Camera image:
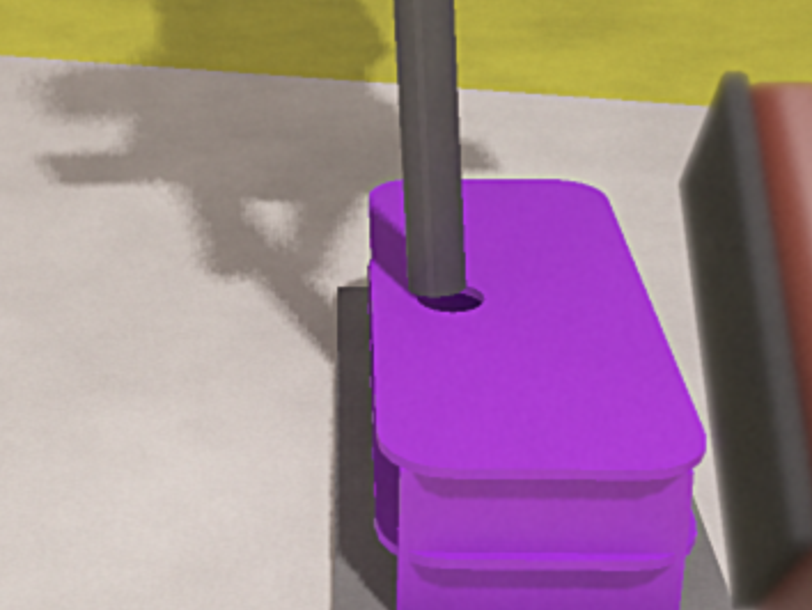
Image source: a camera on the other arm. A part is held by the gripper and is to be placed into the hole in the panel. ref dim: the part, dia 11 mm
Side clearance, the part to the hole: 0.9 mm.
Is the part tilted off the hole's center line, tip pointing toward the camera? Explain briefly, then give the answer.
Tip at x=437, y=287
30 mm back along its center line: x=429, y=132
If it were straight, that would be at x=442, y=137
The difference has a component of 6.5 px away from the camera
At about 1.81 px/mm, that's 6.5 / 1.81 = 3.6 mm
Its rear end leans asin(3.6 / 30) = 7° that way, so its tip points toward the camera
Final answer: Yes
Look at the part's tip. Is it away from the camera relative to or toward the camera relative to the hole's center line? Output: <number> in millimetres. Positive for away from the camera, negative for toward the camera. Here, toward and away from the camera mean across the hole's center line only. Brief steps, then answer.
Tip at x=437, y=287, hole at x=450, y=297
Gap along the axis ≈ 0.9 mm
Pushed straight in, it lands at x=437, y=291
Its miss has a component of 5.4 px away from the camera
Scale that way ≈ 2.25 px/mm
Offset = 5.4 / 2.25 = 2.4 mm
Final answer: +2.4
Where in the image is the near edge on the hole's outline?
x=450, y=312
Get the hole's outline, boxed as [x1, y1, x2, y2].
[416, 283, 484, 312]
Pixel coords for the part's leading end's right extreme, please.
x=466, y=286
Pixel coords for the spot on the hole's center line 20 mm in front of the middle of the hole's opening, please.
x=454, y=198
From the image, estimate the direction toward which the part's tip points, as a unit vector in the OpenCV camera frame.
[0.07, 0.96, 0.28]
